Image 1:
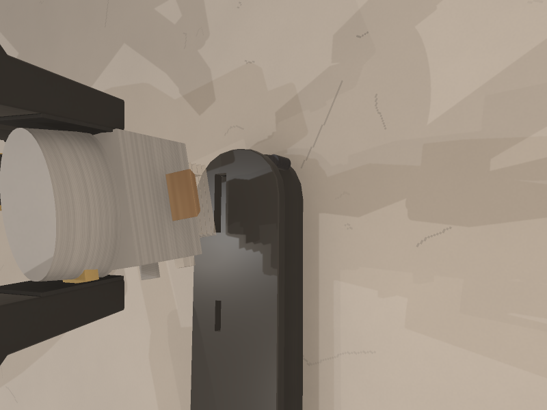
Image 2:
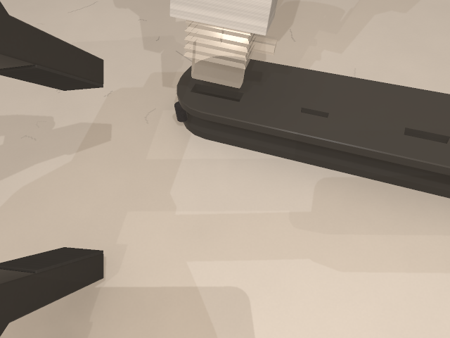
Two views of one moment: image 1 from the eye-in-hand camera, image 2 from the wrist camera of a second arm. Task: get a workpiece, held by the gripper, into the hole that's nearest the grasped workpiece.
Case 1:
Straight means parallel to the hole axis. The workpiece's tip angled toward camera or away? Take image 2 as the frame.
toward
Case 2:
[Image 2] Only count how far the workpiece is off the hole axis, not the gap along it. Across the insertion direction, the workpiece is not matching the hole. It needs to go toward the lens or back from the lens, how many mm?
Back from the lens, 2 mm.
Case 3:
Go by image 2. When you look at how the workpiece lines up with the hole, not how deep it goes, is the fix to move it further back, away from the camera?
Yes
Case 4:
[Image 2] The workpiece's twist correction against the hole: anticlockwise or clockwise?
The twist correction is clockwise.
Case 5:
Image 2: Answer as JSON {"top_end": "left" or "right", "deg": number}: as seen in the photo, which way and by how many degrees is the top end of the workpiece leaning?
{"top_end": "right", "deg": 11.2}
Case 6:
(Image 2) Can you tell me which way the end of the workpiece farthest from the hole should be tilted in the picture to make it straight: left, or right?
Left
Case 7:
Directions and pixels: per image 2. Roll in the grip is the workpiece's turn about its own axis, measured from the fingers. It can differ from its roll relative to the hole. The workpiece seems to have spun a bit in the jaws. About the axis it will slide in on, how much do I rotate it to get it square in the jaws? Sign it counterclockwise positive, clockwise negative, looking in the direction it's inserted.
-9.9°
